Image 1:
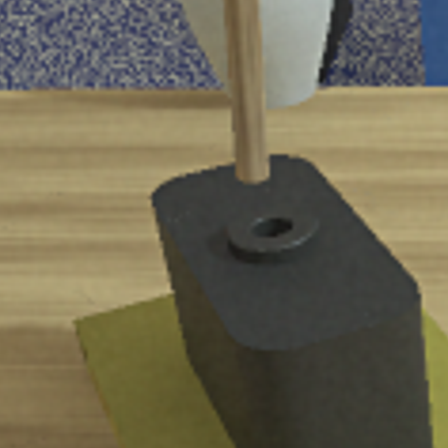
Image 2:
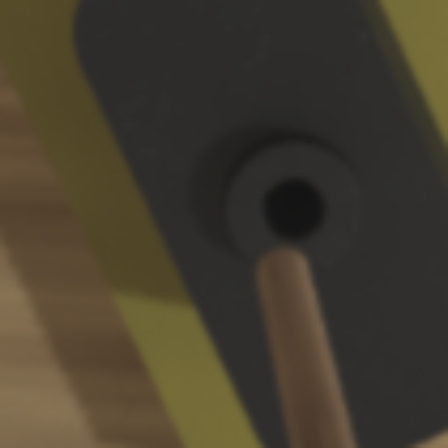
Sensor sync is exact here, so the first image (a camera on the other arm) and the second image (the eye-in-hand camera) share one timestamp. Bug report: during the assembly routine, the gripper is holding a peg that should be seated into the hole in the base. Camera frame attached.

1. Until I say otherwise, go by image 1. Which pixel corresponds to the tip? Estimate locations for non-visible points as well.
[252, 175]
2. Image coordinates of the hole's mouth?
[271, 226]
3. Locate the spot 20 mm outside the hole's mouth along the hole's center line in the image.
[253, 121]
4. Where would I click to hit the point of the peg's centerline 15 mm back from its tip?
[247, 95]
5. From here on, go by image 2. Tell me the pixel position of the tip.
[281, 271]
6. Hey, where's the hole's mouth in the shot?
[292, 210]
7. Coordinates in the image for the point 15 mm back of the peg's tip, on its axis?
[299, 346]
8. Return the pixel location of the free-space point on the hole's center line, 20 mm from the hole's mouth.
[295, 292]
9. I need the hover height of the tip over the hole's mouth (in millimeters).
11.0
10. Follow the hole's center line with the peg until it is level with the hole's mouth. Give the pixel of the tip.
[280, 227]
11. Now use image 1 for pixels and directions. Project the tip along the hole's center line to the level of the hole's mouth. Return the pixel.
[262, 232]
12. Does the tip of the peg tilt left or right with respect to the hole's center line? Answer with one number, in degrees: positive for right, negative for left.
-5.3
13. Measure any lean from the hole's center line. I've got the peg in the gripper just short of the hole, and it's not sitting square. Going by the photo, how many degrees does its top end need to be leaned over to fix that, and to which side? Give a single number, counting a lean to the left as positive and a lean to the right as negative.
5.3°
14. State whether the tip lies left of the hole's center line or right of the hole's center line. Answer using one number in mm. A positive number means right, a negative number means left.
-1.7
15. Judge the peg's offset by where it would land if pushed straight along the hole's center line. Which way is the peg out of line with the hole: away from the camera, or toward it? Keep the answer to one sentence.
It is out of line toward the camera.
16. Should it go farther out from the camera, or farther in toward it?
Farther out from the camera, 1.6 mm.
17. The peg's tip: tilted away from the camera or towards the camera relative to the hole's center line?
away
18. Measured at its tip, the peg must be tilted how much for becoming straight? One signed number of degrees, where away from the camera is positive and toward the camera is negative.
-3.9°
